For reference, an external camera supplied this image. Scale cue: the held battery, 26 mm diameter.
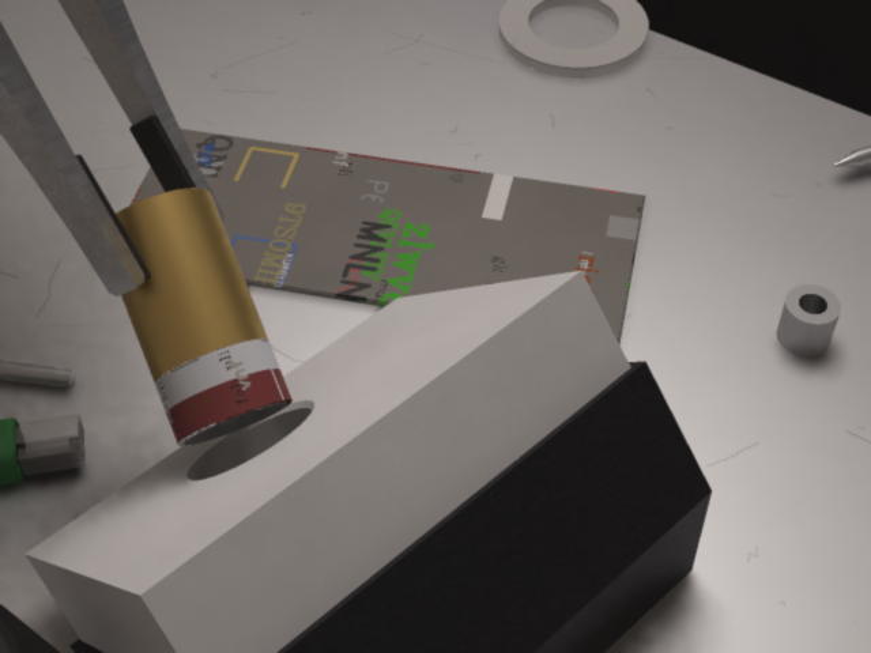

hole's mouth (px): [250, 439]
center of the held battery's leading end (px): [236, 424]
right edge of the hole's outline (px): [308, 405]
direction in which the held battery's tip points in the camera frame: [0.38, 0.92, -0.13]
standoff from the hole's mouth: 4.6 mm
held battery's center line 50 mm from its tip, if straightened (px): [114, 220]
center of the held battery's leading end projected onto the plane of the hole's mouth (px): [247, 442]
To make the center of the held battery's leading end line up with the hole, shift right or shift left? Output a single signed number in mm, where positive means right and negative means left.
+1.0
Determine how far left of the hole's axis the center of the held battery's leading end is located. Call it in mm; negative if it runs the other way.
+1.0
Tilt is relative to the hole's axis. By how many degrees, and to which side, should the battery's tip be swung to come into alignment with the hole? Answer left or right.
9 degrees, right
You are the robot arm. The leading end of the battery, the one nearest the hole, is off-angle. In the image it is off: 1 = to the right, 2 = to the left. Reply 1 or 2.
2
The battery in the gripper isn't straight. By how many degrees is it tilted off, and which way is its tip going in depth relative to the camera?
19°, tip toward the camera
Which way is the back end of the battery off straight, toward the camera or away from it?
Away from the camera, by 19°.
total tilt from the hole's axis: 21 degrees
